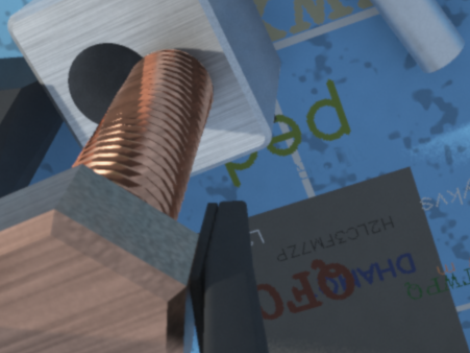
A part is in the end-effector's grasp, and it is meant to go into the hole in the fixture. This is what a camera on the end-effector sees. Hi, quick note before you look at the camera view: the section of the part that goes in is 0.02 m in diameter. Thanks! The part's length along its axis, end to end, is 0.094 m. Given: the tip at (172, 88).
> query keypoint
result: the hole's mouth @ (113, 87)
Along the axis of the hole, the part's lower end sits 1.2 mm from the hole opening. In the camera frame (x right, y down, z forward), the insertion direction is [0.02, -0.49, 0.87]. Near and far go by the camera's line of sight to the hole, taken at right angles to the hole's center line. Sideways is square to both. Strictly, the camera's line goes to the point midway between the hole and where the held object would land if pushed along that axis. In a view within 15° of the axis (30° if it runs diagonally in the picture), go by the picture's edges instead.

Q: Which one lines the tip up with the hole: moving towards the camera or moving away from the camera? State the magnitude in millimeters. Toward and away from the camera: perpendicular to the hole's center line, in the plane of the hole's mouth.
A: Away, 8.0 mm
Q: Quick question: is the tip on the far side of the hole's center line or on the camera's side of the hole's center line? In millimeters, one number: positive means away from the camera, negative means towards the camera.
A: -8.0
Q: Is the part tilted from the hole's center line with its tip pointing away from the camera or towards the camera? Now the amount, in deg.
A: Away, 1°
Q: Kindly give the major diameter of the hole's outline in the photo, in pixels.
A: 94 px
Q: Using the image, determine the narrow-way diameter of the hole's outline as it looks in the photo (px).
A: 82 px
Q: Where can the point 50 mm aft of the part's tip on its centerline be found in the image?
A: (128, 184)
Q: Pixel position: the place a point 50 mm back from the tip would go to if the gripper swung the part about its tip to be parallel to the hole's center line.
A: (125, 185)
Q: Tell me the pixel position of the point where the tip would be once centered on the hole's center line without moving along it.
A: (111, 89)
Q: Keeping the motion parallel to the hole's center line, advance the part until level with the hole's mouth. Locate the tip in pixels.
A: (173, 86)
